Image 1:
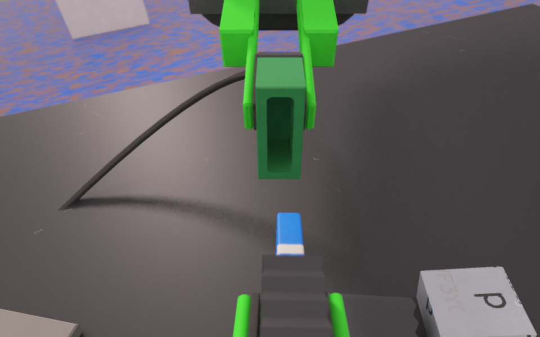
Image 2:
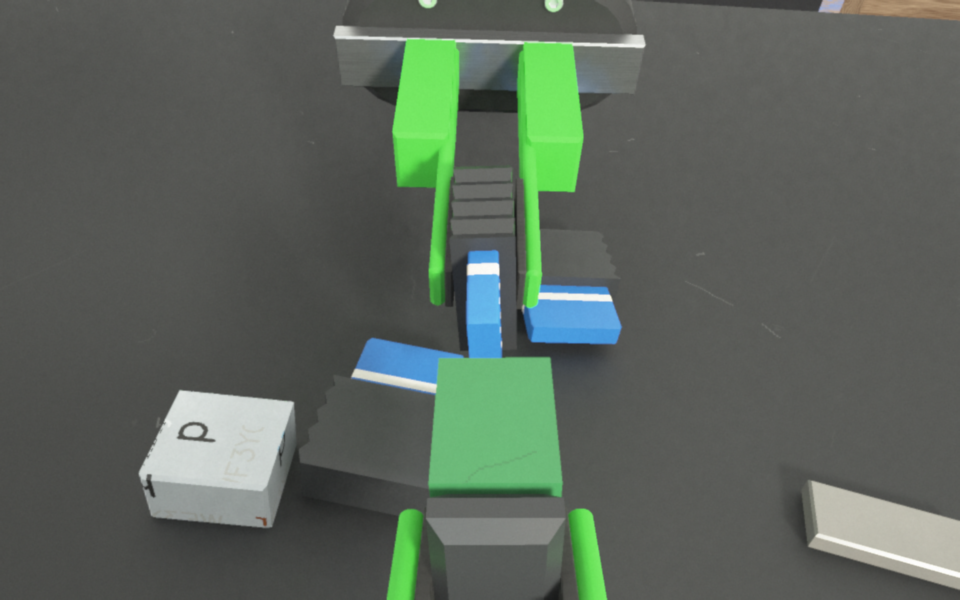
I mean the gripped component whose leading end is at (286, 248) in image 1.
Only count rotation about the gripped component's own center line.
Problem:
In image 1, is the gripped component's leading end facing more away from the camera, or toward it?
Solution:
Away
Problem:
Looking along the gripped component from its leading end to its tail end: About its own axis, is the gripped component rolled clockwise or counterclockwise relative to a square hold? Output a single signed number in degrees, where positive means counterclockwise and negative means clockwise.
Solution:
+4
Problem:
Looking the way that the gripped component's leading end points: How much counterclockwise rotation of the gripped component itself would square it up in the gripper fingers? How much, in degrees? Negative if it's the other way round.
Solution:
+4
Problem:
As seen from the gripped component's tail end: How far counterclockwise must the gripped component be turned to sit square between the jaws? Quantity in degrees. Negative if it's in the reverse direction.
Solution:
+4
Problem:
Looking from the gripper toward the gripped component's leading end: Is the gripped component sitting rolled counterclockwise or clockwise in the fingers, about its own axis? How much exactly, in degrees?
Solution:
4° clockwise
